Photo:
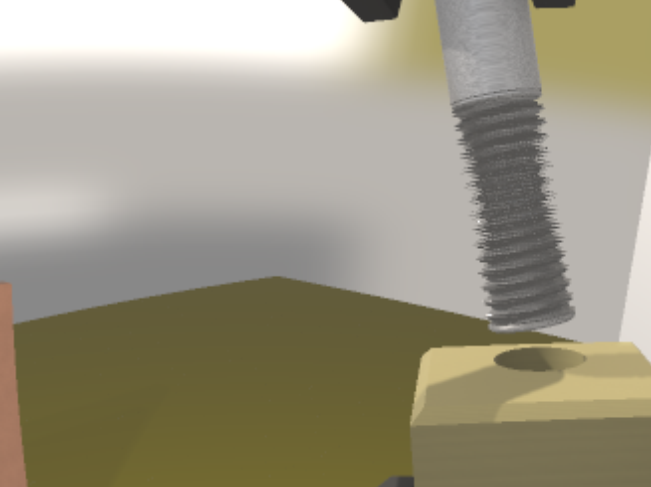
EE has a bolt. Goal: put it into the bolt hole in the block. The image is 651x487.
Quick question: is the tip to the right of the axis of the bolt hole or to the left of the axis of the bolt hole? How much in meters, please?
0.0013 m left
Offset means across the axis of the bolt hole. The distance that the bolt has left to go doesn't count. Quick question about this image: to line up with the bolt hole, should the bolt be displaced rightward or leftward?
It should be displaced rightward.
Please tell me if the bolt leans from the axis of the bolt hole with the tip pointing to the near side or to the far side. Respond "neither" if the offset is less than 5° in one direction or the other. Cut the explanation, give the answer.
neither
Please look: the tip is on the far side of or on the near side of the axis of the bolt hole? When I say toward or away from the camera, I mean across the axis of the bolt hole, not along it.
near side
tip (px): [532, 323]
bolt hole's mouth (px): [539, 358]
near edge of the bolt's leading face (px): [531, 330]
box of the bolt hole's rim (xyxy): [493, 347, 586, 371]
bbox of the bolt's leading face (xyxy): [491, 313, 573, 333]
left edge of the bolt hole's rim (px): [493, 359]
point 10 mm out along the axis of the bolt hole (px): [539, 305]
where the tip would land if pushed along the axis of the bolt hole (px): [532, 367]
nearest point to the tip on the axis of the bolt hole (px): [539, 315]
